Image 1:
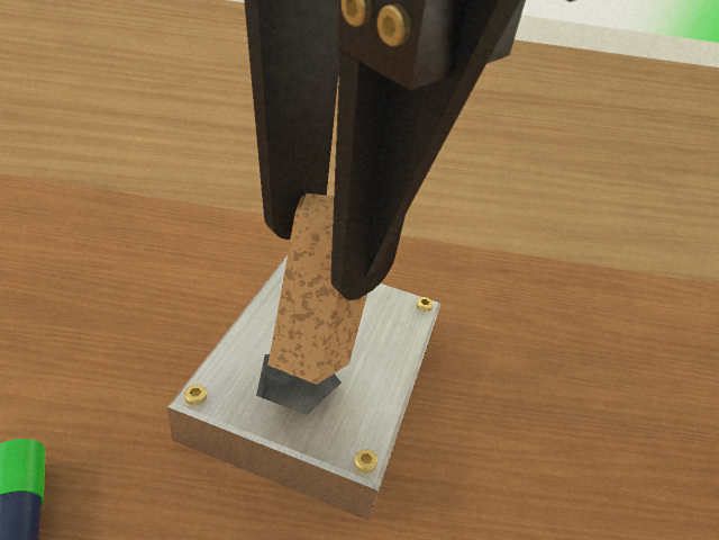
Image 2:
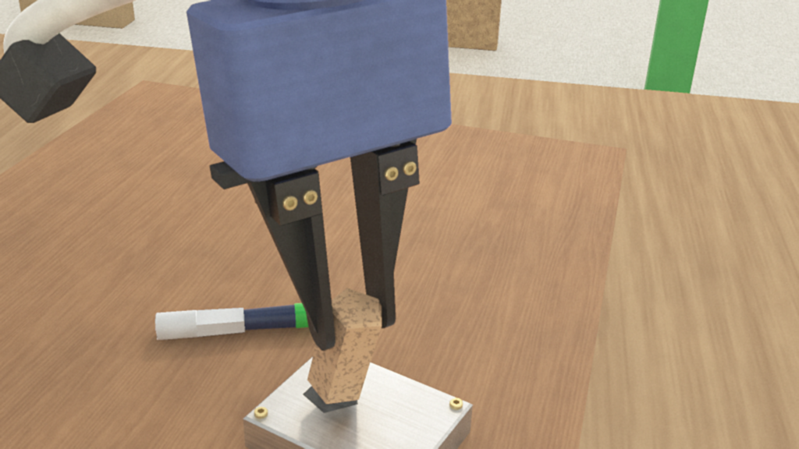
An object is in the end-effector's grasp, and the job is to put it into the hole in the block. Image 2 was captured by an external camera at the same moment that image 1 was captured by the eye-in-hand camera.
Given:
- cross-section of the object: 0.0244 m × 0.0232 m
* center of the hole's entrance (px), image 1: (297, 378)
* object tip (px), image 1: (306, 359)
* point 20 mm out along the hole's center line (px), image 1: (301, 331)
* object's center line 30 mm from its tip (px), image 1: (325, 269)
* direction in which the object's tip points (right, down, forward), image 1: [-0.22, 0.88, 0.42]
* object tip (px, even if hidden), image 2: (335, 385)
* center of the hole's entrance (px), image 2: (332, 393)
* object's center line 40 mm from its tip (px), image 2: (353, 321)
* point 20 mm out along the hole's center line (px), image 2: (332, 357)
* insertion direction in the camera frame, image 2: [-0.03, 0.87, 0.50]
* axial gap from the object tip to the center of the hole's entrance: 6.6 mm
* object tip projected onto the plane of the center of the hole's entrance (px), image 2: (335, 396)
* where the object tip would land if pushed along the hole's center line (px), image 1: (304, 373)

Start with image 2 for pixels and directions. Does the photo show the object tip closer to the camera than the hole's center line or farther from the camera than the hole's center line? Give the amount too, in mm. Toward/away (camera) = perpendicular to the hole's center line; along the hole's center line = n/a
closer, 2.5 mm

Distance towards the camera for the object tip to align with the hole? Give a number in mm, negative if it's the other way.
-2.5

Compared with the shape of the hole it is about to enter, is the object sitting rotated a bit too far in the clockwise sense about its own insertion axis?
Yes

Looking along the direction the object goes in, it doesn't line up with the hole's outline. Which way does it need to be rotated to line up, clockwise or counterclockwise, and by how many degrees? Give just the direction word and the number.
counterclockwise 2

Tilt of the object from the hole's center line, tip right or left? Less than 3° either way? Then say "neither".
left

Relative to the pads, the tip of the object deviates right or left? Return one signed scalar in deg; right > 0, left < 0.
-9

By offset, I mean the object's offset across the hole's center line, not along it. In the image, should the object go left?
Yes

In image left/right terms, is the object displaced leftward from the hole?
No

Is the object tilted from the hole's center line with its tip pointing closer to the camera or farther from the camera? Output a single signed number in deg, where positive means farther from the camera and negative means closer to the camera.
8

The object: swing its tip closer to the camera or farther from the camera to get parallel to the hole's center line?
closer
